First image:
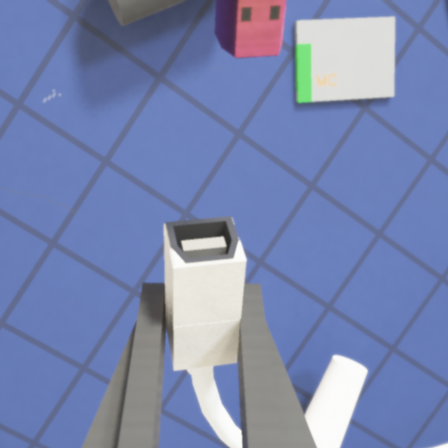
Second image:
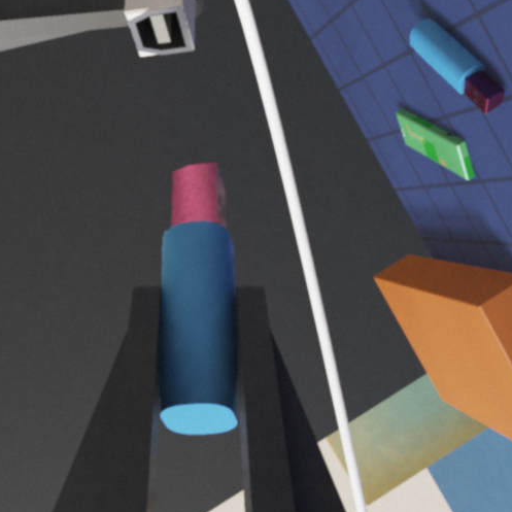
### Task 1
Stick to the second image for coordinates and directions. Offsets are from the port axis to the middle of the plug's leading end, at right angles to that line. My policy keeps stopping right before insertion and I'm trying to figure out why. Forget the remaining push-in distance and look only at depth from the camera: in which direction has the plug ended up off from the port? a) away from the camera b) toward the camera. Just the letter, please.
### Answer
a
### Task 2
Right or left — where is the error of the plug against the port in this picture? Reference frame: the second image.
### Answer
Right
